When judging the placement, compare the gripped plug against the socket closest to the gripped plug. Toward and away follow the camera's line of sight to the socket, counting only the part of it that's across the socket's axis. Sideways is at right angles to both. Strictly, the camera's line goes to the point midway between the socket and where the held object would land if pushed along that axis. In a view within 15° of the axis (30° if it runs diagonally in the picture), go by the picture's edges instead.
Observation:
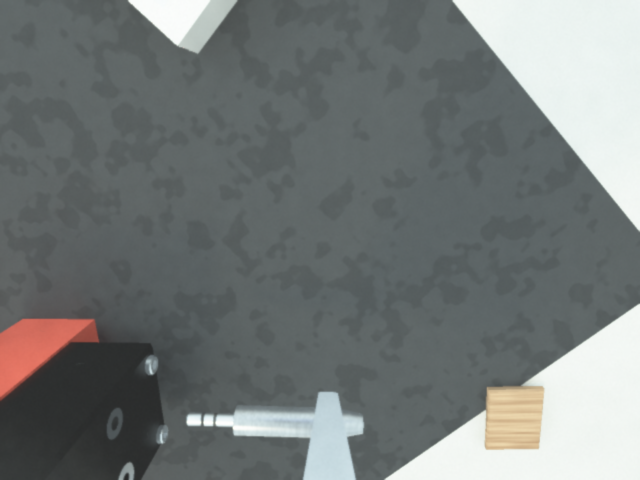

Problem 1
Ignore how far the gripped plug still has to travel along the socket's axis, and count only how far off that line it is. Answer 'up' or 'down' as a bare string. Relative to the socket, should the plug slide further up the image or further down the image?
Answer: down
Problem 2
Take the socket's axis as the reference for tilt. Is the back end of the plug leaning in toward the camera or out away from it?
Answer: away
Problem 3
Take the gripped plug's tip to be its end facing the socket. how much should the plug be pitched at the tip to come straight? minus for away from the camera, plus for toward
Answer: -3.5°
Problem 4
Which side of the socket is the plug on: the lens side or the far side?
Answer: the lens side
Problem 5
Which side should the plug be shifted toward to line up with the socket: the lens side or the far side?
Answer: the far side
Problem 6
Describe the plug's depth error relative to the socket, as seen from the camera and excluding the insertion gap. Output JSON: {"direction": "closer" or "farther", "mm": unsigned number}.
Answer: {"direction": "closer", "mm": 5.3}
